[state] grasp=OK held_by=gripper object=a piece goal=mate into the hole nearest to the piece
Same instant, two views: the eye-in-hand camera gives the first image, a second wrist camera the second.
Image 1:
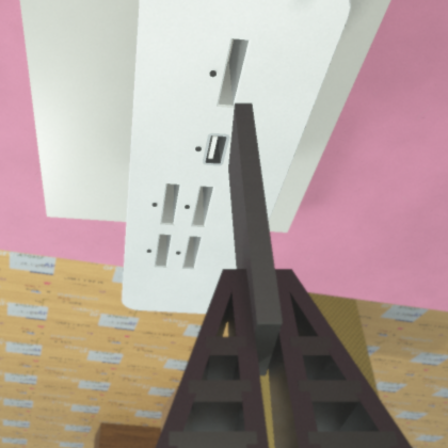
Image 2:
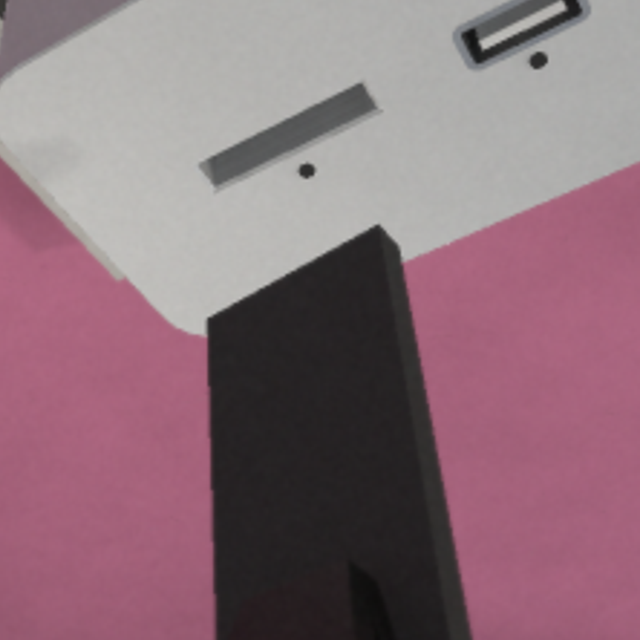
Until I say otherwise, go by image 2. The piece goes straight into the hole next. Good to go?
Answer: Not yet. Roll the piece 6° clockwise, as seen from its back end. Then slide it straight in.
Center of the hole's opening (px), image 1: (232, 75)
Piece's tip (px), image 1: (239, 137)
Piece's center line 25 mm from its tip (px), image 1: (248, 220)
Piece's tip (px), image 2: (299, 282)
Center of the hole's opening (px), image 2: (285, 139)
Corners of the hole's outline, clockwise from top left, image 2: (196, 166), (361, 84), (378, 110), (215, 190)
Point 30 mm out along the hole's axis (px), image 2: (304, 320)
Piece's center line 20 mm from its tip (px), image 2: (314, 429)
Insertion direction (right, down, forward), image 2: [0.00, -0.74, 0.67]
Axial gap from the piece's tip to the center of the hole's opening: 24.3 mm
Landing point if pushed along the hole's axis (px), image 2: (285, 139)
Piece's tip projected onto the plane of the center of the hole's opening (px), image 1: (232, 74)
